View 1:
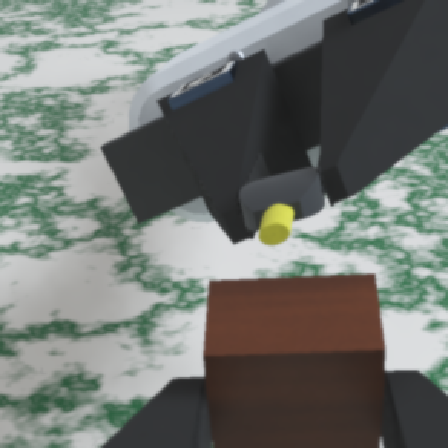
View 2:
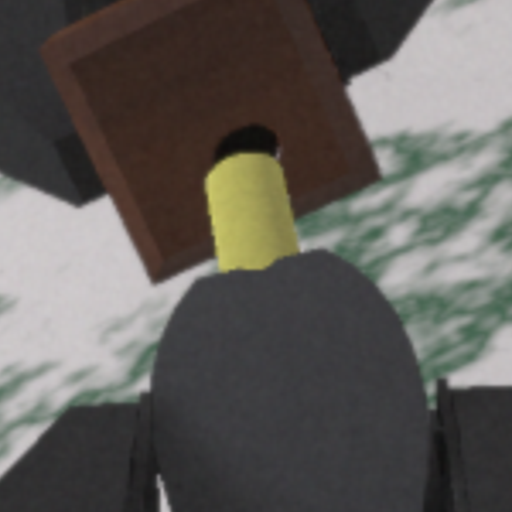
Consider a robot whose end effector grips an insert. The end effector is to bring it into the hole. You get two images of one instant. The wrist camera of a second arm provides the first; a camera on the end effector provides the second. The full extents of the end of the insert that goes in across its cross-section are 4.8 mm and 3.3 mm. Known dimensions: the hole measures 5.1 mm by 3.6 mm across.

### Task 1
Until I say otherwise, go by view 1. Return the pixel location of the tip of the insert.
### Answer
(274, 234)
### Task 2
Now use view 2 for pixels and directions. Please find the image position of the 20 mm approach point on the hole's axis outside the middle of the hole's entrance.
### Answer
(242, 195)
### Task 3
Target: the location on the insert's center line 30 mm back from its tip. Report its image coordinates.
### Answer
(295, 445)
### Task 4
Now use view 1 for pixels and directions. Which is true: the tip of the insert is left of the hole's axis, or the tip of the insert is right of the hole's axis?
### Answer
left
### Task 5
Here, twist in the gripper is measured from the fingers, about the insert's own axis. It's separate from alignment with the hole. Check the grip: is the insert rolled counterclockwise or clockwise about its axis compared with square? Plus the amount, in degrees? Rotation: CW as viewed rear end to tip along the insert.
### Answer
counterclockwise, 10°
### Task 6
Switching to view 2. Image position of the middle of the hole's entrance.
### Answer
(246, 152)
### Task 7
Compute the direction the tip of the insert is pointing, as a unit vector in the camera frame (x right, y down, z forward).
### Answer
[-0.05, -0.61, 0.79]
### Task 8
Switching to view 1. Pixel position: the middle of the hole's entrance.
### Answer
(283, 356)
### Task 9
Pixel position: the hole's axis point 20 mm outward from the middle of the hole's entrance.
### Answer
(282, 268)
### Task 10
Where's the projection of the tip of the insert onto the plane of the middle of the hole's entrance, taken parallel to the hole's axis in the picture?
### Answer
(274, 345)
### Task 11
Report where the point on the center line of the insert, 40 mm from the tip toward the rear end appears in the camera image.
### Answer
(285, 186)
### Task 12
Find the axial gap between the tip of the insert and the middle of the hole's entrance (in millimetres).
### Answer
26.1 mm
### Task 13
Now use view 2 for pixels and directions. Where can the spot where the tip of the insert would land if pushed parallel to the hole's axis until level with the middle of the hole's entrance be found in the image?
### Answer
(248, 123)
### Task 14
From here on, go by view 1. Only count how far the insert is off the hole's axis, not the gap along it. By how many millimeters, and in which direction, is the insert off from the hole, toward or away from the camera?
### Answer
1.8 mm toward the camera
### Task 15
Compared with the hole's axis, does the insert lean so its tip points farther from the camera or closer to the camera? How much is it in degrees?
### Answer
closer, 19°
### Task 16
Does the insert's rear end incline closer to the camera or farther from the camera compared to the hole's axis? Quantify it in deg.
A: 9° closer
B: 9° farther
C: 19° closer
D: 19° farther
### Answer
D
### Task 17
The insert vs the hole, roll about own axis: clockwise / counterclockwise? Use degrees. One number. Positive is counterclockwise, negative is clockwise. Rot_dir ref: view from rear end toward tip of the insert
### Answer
-12
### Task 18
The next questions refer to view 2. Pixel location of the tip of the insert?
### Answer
(243, 176)
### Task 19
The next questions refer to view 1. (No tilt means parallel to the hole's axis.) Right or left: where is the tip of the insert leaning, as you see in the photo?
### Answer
left
